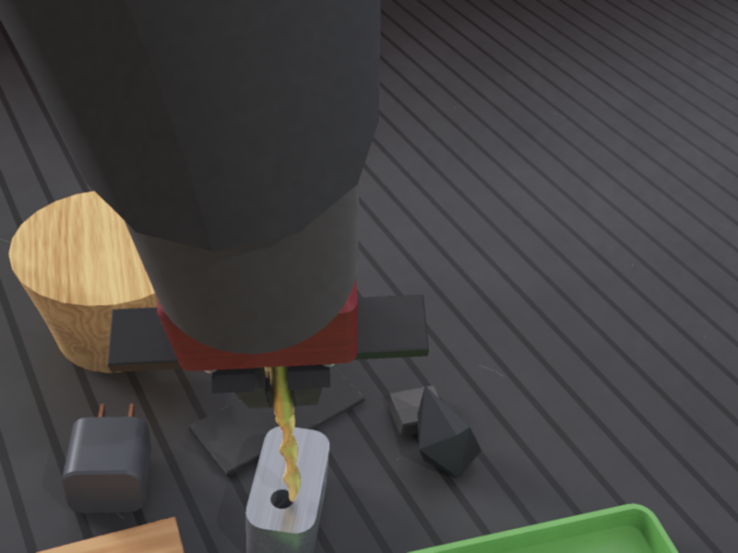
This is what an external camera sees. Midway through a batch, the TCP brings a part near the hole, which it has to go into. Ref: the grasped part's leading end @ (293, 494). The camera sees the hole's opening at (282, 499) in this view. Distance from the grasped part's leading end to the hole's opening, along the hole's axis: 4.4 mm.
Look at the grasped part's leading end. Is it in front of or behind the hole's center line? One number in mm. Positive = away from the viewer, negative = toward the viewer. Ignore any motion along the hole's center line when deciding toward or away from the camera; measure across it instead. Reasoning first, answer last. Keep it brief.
Bottom at (293, 494), hole at (282, 499)
Gap along the axis ≈ 4.4 mm
Pushed straight in, it lands at (292, 500)
Its miss has a component of 1.5 px toward the viewer
Scale that way ≈ 2.13 px/mm
Offset = 1.5 / 2.13 = 0.7 mm
Answer: -0.7
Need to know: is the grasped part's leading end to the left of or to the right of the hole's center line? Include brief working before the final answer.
Bottom at (293, 494), hole at (282, 499)
Gap along the axis ≈ 4.4 mm
Pushed straight in, it lands at (292, 500)
Its miss has a component of 10.8 px to the right
Scale that way ≈ 2.54 px/mm
Offset = 10.8 / 2.54 = 4.3 mm
Answer: right
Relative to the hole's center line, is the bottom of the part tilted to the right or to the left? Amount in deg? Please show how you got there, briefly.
Bottom at (293, 494)
50 mm back along its center line: (284, 410)
If it were straight, that would be at (297, 410)
The difference has a component of 13.0 px to the left
At about 2.82 px/mm, that's 13.0 / 2.82 = 4.6 mm
Its upper end leans asin(4.6 / 50) = 5° that way, so its bottom points to the right
Answer: right, 5°
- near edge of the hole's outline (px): (281, 508)
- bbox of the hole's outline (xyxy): [270, 489, 293, 508]
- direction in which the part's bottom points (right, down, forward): [0.01, 0.76, 0.65]
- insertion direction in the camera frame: [-0.08, 0.76, 0.65]
